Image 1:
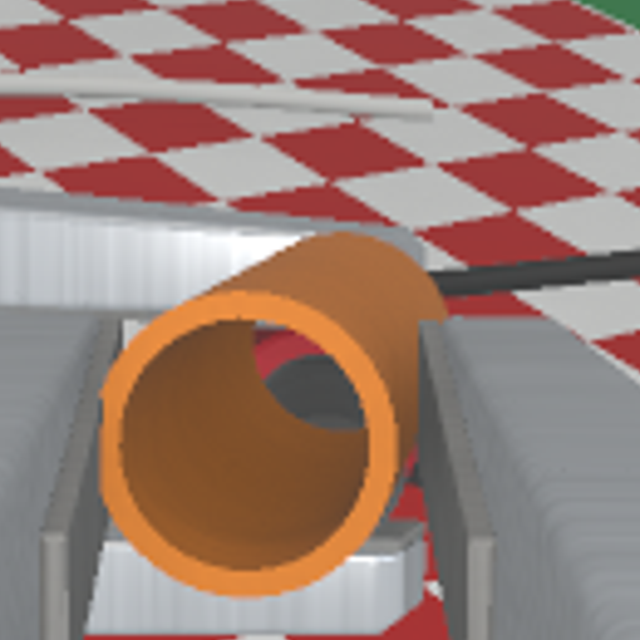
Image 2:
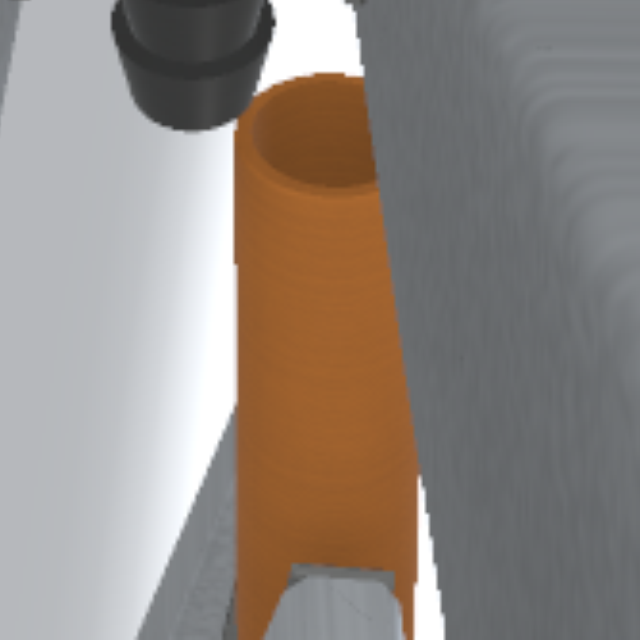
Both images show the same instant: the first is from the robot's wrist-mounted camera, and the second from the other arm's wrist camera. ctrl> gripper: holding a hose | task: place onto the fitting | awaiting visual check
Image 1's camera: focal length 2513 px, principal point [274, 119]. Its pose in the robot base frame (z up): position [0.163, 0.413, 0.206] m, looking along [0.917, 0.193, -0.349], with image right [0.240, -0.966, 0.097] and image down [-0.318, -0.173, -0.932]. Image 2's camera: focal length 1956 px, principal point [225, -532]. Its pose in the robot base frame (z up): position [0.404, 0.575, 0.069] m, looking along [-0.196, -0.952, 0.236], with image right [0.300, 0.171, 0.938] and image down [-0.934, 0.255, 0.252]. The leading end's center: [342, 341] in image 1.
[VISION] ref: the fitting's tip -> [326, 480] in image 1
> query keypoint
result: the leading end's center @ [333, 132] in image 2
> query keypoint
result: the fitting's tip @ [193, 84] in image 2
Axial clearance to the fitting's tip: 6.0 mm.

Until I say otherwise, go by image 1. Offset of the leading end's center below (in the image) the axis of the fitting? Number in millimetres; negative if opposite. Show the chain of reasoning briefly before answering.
Leading end at [342, 341], fitting at [326, 480]
Gap along the axis ≈ 6.0 mm
Pushed straight on, it lands at [340, 332]
Its miss has a component of 148.9 px up in the image
Scale that way ≈ 13.27 px/mm
Offset = 148.9 / 13.27 = 11.2 mm
Answer: -11.2

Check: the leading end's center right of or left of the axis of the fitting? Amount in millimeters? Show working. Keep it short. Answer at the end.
Leading end at [342, 341], fitting at [326, 480]
Gap along the axis ≈ 6.0 mm
Pushed straight on, it lands at [340, 332]
Its miss has a component of 13.2 px right
Scale that way ≈ 13.32 px/mm
Offset = 13.2 / 13.32 = 1.0 mm
Answer: right, 1.0 mm

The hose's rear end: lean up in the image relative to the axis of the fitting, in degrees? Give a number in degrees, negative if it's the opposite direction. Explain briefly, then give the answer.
Leading end at [342, 341]
50 mm back along its center line: [251, 436]
If it were straight, that would be at [368, 448]
The difference has a component of 10.4 px up in the image
At about 18.86 px/mm, that's 10.4 / 18.86 = 0.6 mm
Its rear end leans asin(0.6 / 50) = 1° that way, so its leading end points down in the image
Answer: 1

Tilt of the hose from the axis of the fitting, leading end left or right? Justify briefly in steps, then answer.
Leading end at [342, 341]
50 mm back along its center line: [251, 436]
If it were straight, that would be at [368, 448]
The difference has a component of 116.9 px left
At about 18.92 px/mm, that's 116.9 / 18.92 = 6.2 mm
Its rear end leans asin(6.2 / 50) = 7° that way, so its leading end points right
Answer: right
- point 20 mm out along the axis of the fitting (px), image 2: [193, 266]
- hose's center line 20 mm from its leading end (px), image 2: [330, 330]
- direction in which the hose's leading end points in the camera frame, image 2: [-0.01, -0.94, -0.33]
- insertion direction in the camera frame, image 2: [0.01, -0.90, -0.45]
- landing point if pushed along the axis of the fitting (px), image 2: [335, 75]

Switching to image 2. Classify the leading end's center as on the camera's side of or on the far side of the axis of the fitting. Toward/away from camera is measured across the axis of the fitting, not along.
far side

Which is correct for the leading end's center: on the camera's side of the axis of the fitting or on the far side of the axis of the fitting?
far side
